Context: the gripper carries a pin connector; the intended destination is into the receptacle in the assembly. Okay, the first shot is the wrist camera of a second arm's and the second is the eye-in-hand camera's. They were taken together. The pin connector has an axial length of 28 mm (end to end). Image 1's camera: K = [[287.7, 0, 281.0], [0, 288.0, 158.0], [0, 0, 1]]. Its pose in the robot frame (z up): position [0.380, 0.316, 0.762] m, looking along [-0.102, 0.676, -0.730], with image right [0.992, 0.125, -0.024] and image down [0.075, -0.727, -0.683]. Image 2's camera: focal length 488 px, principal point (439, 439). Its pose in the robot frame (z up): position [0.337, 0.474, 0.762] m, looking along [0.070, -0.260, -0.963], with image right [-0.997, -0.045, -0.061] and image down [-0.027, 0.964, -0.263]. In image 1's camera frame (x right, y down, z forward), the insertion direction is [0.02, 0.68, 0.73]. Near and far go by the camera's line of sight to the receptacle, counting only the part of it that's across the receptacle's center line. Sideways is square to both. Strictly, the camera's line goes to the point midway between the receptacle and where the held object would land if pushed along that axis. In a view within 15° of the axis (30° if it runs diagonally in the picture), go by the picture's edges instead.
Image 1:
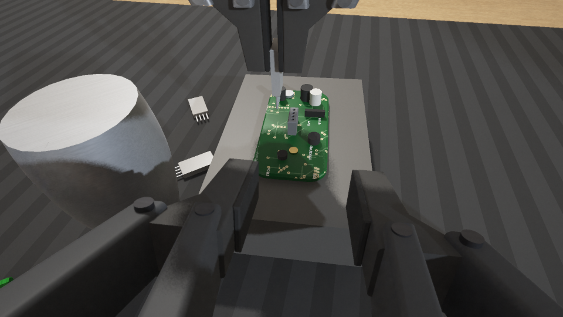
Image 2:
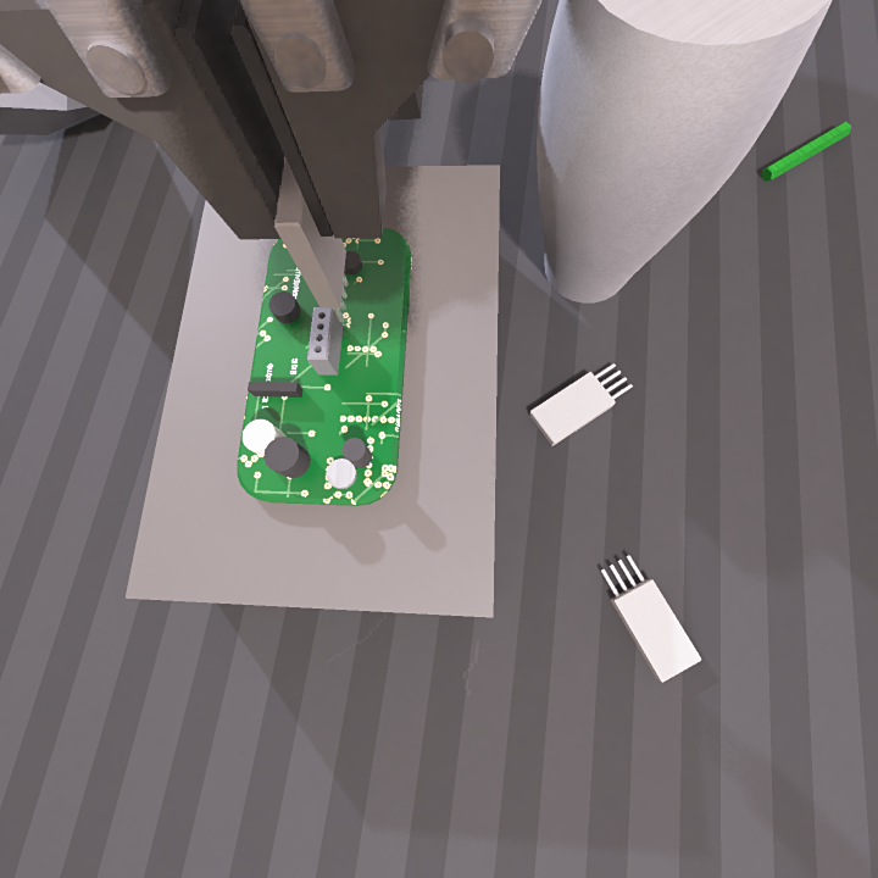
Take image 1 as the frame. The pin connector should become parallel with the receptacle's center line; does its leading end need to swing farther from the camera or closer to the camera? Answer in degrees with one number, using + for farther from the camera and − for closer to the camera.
0
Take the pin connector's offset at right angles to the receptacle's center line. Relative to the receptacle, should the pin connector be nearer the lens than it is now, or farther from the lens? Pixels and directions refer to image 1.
Farther
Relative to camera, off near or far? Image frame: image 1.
Near
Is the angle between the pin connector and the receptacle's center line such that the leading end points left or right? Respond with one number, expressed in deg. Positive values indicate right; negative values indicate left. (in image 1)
0
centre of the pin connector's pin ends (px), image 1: (278, 103)
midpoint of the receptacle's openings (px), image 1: (293, 114)
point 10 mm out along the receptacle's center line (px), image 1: (293, 97)
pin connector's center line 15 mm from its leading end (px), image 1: (277, 74)
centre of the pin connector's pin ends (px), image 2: (344, 301)
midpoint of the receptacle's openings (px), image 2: (320, 332)
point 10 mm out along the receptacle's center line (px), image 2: (304, 306)
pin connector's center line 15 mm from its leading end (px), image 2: (321, 252)
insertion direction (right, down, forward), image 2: [0.06, 0.26, 0.96]
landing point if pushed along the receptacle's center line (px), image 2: (353, 322)
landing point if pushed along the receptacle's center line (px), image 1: (278, 116)
